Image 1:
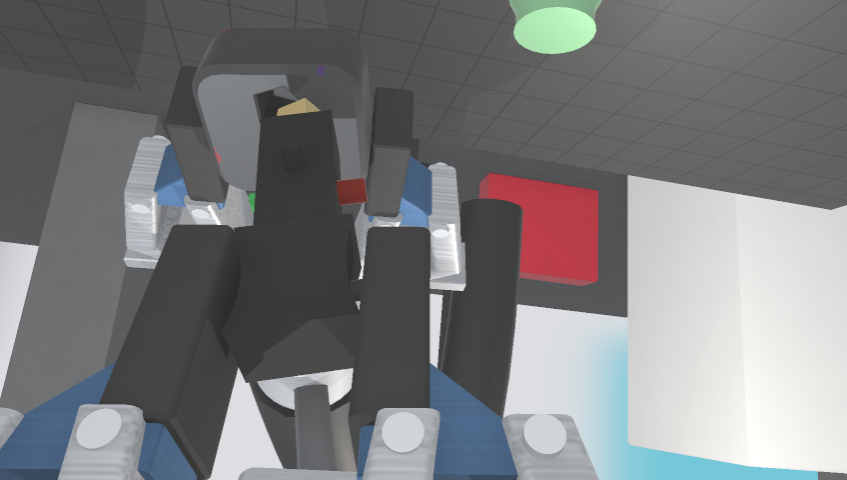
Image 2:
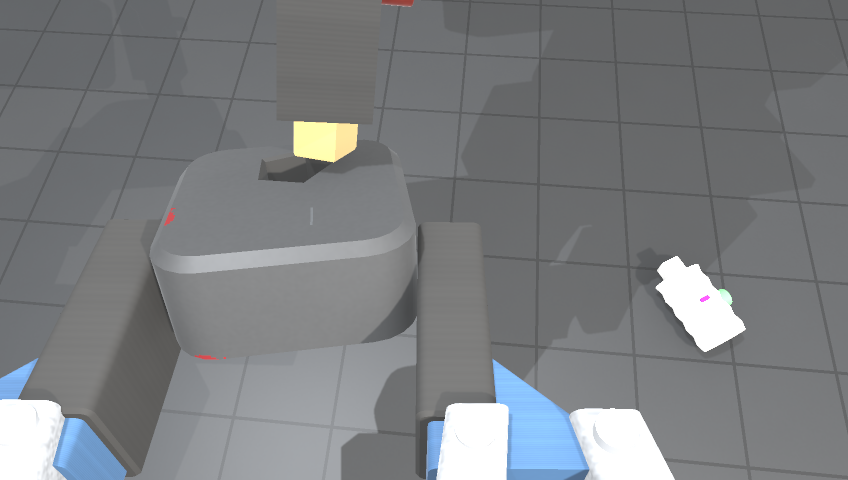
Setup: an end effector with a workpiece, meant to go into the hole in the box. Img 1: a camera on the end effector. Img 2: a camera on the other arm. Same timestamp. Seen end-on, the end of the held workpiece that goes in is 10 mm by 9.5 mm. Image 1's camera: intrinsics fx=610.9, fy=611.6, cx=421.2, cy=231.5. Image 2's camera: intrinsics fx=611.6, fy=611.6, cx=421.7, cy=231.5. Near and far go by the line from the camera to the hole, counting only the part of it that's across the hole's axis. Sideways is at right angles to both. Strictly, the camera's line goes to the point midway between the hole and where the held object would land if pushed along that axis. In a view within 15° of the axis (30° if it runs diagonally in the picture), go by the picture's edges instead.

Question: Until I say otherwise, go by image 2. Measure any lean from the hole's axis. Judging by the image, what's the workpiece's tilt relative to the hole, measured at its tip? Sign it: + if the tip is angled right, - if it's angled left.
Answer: -8°
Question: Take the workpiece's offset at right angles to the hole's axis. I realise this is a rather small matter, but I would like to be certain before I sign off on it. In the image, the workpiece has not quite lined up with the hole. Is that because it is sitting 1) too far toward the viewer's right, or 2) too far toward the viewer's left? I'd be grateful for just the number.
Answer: 1
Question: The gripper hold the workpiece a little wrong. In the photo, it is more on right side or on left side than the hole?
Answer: Right side
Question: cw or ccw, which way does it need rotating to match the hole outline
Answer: cw
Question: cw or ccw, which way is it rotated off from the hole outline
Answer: ccw
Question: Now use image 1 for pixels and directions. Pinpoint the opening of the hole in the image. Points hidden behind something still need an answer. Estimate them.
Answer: (280, 109)
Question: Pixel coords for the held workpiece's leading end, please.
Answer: (301, 118)
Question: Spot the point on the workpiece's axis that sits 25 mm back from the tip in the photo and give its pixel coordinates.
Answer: (301, 200)
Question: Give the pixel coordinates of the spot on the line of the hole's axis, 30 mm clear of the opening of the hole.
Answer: (250, 210)
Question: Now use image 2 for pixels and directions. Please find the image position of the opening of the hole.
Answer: (292, 166)
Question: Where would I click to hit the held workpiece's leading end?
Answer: (321, 148)
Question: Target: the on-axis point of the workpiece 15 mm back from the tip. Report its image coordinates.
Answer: (325, 50)
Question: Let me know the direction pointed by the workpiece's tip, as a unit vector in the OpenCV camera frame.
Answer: [-0.12, 0.85, 0.52]
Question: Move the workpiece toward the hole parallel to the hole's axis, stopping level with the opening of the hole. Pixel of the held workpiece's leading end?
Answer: (323, 164)
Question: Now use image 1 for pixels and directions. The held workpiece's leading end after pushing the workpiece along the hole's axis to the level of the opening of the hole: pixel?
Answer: (303, 110)
